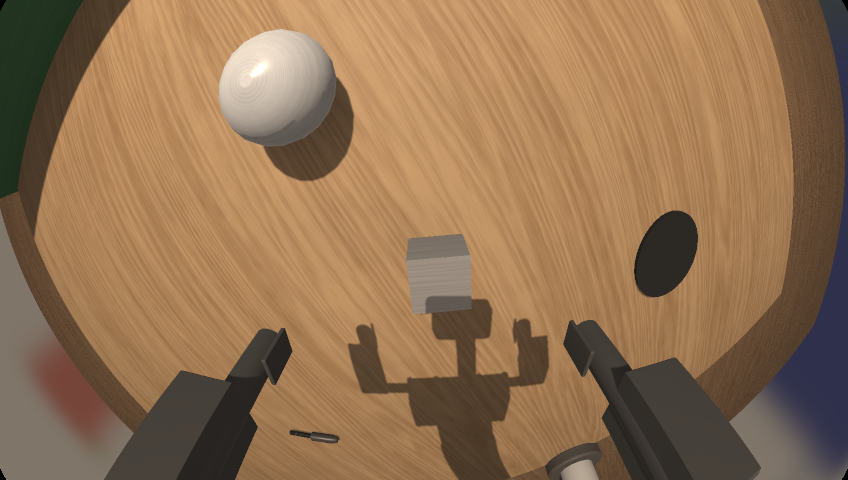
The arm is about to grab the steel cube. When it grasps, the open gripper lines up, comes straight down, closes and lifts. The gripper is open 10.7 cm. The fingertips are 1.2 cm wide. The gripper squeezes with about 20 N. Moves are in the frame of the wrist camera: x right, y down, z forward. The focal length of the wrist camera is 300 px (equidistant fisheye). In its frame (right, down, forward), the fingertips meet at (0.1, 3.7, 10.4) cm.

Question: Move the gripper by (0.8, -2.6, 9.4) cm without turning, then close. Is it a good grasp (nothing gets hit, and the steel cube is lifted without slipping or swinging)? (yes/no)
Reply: yes

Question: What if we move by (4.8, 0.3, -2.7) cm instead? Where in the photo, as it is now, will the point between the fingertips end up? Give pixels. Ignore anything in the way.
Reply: (584, 372)

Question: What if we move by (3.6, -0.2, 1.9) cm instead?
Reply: (511, 321)

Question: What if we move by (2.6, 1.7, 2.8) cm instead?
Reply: (481, 355)

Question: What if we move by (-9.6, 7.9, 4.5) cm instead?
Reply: (273, 422)
